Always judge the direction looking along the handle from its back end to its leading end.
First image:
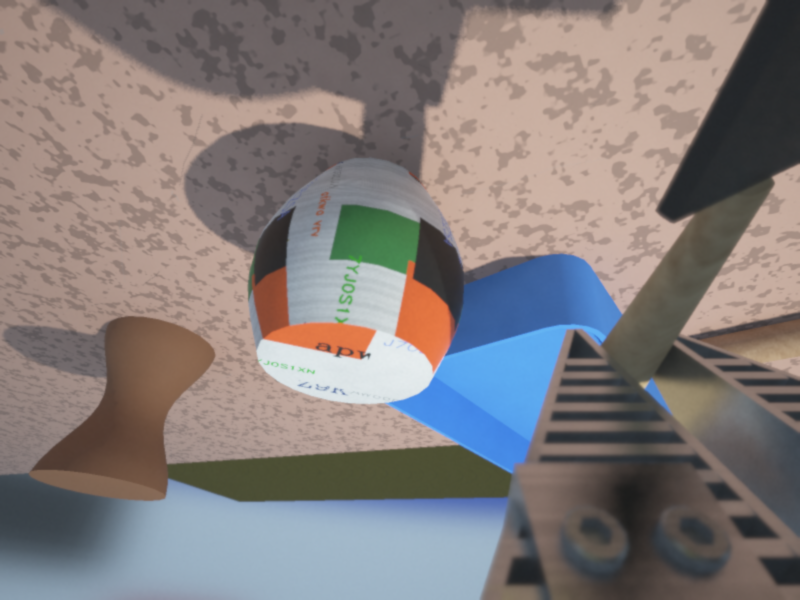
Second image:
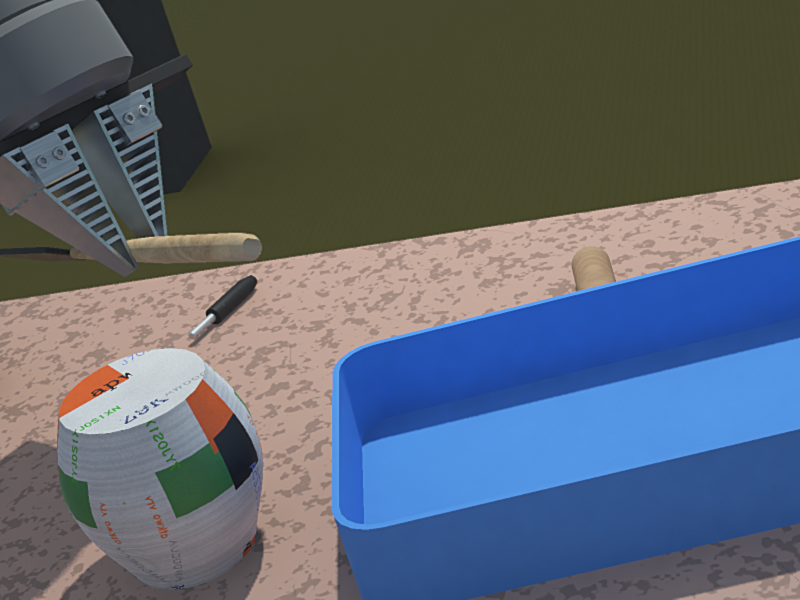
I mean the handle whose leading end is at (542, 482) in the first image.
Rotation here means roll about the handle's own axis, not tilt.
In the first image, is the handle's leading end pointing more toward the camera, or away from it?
Away

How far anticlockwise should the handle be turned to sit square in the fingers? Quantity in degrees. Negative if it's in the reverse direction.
-30
